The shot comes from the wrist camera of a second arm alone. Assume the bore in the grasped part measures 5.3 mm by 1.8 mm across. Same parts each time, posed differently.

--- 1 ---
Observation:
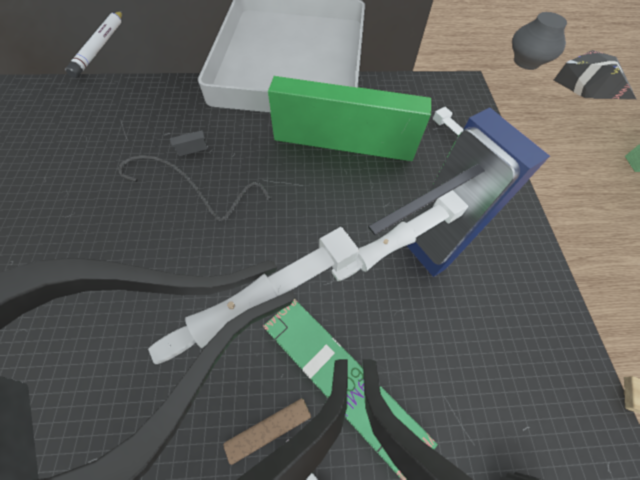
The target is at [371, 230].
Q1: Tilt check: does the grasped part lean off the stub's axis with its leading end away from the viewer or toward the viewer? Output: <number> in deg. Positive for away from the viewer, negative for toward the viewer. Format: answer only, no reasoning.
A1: 0

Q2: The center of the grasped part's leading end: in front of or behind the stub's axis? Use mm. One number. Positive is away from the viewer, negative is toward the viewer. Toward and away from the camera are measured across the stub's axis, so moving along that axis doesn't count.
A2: 0.0

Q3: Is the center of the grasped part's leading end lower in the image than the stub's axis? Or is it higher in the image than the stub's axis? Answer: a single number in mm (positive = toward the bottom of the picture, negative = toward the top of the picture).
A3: 0.0

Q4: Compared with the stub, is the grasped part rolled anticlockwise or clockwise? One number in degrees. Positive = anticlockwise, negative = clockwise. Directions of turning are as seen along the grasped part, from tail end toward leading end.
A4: 0

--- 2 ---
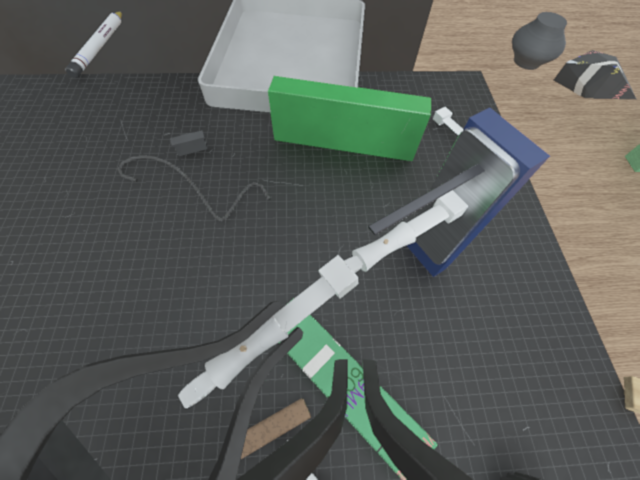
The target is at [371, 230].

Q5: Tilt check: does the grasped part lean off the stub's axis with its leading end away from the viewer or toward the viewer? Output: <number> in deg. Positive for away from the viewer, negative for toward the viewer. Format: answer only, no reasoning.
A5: -8

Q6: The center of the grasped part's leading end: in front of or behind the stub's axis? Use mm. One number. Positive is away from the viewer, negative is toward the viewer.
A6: 4.0

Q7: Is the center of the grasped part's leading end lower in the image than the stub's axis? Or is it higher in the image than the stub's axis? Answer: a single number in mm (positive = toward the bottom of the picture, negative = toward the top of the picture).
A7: 9.1

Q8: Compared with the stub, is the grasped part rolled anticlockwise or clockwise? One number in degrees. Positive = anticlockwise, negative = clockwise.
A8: 0

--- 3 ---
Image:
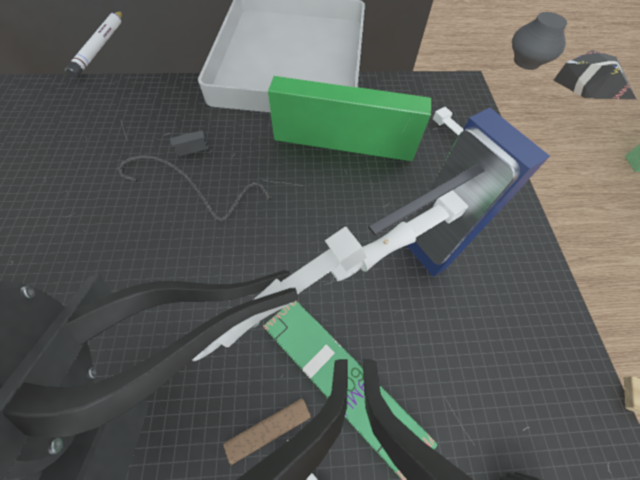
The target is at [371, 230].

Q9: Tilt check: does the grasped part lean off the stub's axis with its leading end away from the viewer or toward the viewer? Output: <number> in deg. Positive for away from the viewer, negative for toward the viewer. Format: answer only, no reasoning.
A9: -16

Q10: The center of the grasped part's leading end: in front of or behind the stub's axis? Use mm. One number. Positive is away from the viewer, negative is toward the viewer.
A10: -1.3

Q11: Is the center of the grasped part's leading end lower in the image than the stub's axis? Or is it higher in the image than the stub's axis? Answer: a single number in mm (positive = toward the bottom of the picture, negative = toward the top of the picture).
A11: 0.9

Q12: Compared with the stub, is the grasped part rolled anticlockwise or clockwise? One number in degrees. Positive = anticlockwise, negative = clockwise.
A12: 14

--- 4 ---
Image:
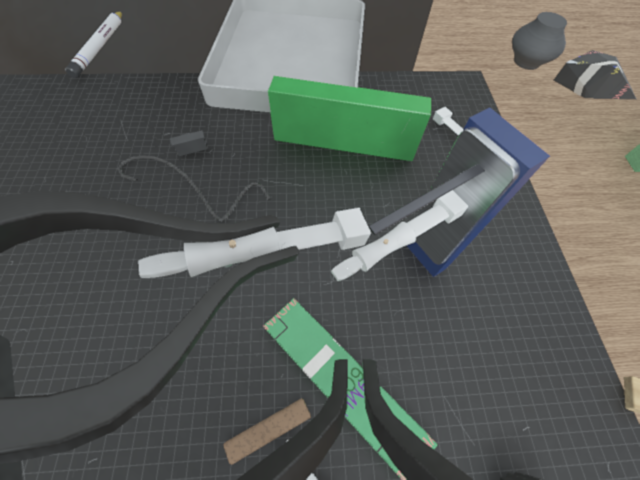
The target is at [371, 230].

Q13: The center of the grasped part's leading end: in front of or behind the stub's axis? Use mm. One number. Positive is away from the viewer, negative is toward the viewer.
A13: -2.5

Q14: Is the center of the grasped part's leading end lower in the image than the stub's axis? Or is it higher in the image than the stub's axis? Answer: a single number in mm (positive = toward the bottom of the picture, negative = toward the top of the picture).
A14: -3.4

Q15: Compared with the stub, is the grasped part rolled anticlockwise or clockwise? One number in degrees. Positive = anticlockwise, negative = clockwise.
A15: 0

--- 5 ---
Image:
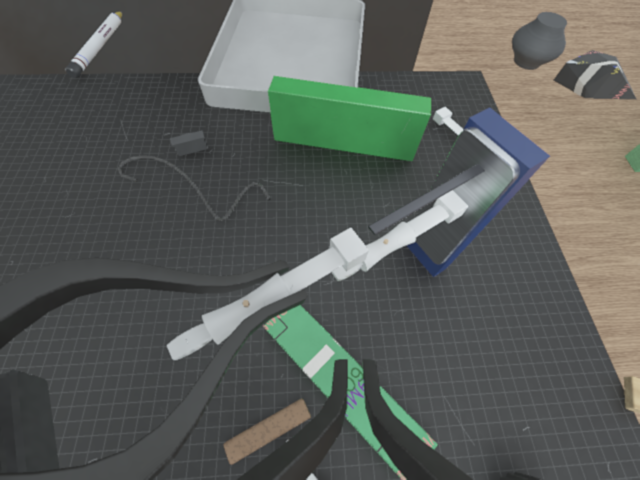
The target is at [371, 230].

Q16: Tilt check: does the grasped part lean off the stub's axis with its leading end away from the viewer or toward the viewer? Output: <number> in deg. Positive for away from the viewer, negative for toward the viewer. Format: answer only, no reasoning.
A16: 0

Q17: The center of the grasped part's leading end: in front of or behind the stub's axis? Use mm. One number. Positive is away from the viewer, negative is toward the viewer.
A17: 2.8

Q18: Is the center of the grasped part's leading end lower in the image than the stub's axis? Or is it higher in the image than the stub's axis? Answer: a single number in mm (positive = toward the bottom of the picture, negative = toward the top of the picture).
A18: 2.1

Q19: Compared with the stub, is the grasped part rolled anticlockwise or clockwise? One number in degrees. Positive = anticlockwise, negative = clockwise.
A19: 0

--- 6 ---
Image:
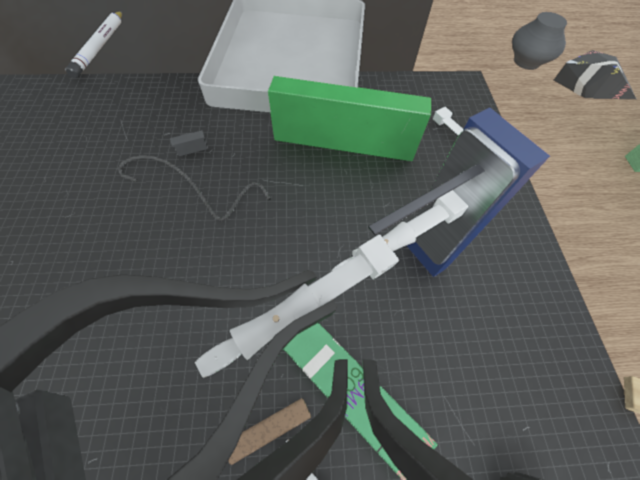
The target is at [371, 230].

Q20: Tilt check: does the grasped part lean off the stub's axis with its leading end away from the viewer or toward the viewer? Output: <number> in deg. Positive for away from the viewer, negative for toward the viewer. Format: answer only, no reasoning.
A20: -1

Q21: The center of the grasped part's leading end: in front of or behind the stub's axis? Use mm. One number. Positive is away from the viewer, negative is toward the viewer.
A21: -3.1

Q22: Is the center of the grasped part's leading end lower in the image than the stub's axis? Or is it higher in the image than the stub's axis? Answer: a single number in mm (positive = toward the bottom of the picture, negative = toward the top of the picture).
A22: 10.2

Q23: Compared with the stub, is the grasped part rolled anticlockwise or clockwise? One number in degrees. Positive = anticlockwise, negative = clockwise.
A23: -8

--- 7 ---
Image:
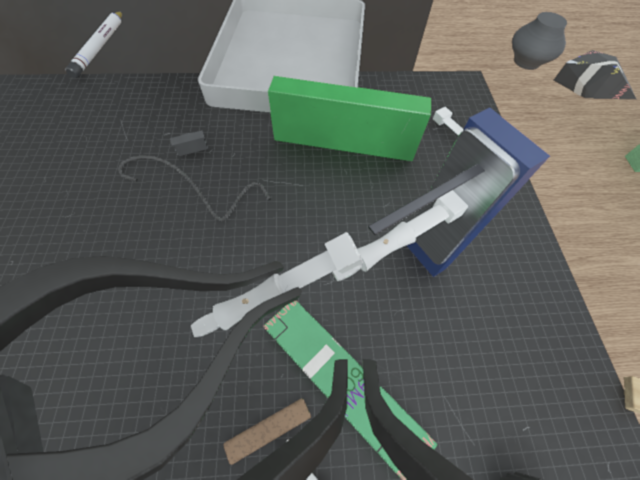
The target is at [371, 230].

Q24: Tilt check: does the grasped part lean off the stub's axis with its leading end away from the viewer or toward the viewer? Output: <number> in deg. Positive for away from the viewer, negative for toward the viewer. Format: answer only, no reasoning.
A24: -24

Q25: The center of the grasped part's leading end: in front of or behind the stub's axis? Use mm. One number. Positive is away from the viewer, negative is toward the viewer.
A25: 1.1

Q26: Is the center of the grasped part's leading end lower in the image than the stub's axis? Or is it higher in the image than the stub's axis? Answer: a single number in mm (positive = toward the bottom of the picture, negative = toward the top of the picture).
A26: 2.8

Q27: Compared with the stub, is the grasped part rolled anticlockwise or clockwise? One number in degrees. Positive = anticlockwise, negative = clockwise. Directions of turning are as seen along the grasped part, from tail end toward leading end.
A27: -5

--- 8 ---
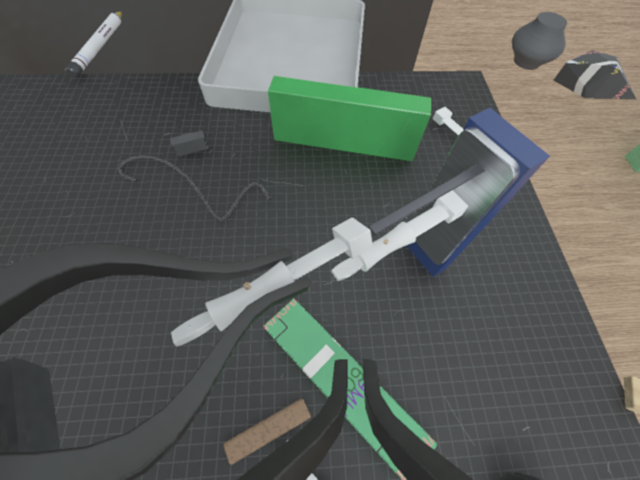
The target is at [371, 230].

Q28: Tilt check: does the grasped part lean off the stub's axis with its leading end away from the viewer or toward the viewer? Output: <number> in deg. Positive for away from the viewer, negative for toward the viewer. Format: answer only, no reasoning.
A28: 0

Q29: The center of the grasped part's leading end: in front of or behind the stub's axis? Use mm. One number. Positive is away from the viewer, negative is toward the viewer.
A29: 0.8

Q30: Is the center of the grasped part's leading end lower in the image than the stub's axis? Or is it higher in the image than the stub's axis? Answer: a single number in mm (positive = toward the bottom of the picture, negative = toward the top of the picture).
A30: -1.4

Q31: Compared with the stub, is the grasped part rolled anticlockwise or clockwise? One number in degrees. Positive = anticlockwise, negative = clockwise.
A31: 26
